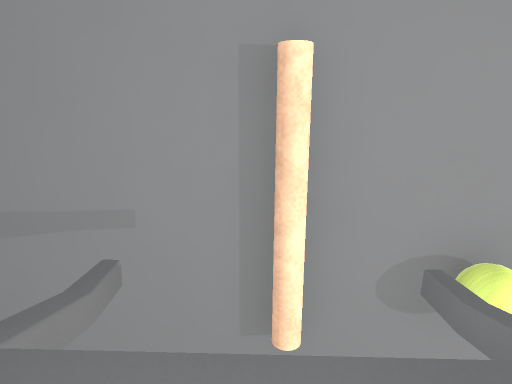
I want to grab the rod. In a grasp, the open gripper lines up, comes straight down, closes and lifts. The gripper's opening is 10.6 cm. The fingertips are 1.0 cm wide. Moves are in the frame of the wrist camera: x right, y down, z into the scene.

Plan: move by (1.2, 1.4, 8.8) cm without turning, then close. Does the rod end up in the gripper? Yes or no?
Yes
